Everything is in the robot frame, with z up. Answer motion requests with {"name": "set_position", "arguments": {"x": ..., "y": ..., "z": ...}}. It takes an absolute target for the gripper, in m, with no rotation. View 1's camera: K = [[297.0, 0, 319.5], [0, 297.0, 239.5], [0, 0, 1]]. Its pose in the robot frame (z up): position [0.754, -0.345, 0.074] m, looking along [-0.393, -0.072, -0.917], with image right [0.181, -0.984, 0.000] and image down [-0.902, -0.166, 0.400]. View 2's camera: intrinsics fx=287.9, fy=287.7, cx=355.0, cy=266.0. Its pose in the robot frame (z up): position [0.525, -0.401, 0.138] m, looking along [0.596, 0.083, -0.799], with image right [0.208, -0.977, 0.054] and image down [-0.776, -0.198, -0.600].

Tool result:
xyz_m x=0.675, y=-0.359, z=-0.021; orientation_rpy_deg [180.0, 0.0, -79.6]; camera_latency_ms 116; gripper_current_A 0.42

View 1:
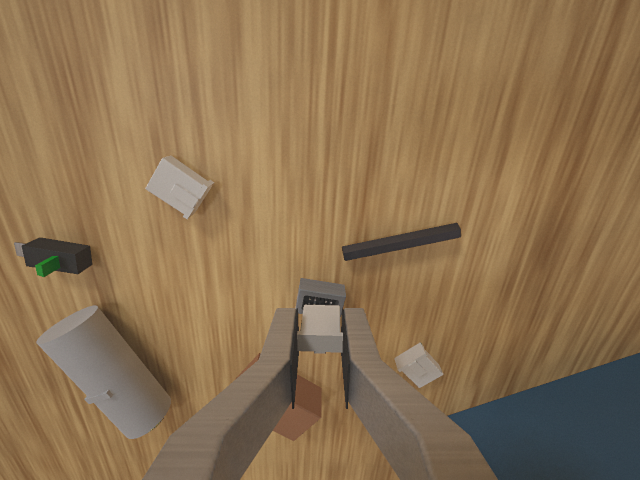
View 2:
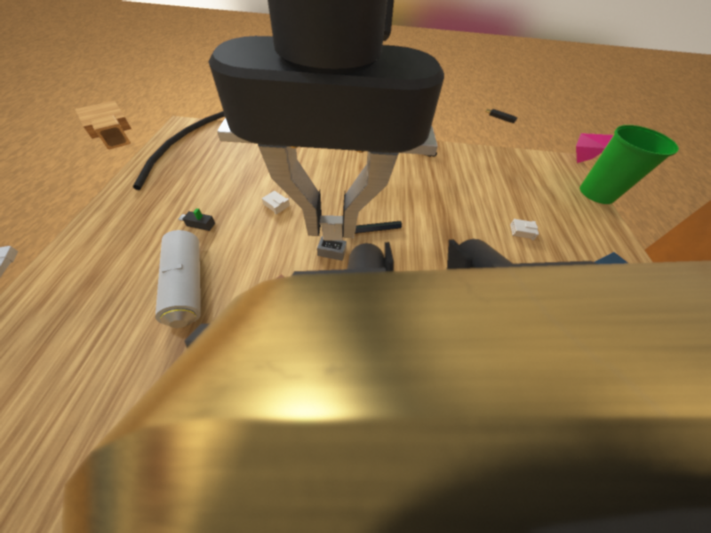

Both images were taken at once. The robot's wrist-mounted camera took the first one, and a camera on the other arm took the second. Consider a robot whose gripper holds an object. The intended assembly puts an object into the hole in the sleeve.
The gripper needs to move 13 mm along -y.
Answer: {"name": "set_position", "arguments": {"x": 0.675, "y": -0.372, "z": -0.021}}
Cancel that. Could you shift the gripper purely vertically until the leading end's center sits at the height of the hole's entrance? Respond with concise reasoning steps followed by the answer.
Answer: Now at x=0.675, y=-0.359, z=-0.021
Move by x=0.000, y=0.000, z=-0.007
x: 0.675 + 0.000 = 0.675
y: -0.359 + 0.000 = -0.359
z: -0.021 - 0.007 = -0.028
So: {"name": "set_position", "arguments": {"x": 0.675, "y": -0.359, "z": -0.028}}
